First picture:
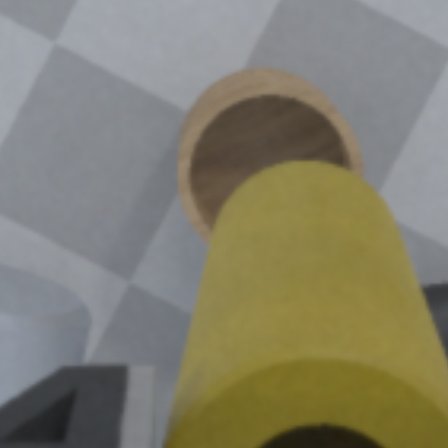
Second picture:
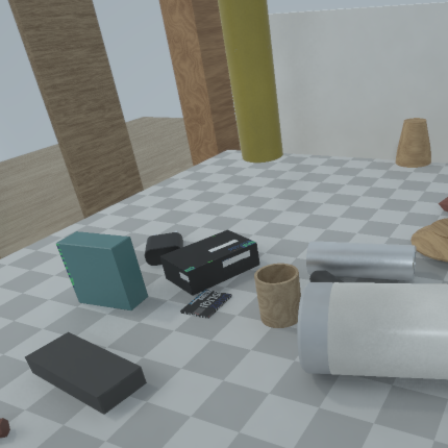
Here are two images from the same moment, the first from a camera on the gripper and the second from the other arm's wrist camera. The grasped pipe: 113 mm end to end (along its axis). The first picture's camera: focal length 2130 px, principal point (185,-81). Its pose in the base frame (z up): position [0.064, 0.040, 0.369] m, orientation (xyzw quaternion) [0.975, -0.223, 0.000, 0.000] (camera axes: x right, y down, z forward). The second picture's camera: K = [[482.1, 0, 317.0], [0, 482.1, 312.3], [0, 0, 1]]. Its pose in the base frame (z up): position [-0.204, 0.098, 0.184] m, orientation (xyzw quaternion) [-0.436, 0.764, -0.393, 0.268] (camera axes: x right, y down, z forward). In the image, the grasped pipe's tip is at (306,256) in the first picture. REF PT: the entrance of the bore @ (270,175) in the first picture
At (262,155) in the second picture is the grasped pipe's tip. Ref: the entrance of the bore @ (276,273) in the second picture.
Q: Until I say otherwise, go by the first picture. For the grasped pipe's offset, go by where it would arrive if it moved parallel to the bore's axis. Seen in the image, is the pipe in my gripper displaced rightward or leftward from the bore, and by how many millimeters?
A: Rightward, 1.3 mm
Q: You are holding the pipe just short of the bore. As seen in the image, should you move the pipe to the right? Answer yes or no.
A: No
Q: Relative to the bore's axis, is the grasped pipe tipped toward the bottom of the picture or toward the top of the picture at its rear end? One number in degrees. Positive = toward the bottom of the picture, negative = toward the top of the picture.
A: 0
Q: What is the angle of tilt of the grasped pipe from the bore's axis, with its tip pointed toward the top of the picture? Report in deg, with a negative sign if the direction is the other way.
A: 0
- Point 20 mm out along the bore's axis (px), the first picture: (275,191)
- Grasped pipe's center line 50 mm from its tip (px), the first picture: (310,336)
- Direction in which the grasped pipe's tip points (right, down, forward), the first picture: [0.05, 0.00, 1.00]
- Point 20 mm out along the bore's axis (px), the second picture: (272,245)
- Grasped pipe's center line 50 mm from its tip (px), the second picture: (250,58)
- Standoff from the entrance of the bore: 76.0 mm
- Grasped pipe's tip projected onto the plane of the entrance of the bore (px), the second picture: (277,272)
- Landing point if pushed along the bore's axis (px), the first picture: (278,180)
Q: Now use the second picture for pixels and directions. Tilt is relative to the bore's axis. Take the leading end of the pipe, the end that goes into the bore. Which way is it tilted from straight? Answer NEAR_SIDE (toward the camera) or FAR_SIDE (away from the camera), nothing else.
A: FAR_SIDE
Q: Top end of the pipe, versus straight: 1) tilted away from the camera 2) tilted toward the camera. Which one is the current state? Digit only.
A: 2
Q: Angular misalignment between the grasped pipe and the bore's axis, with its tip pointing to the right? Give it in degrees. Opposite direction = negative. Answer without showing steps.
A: 0
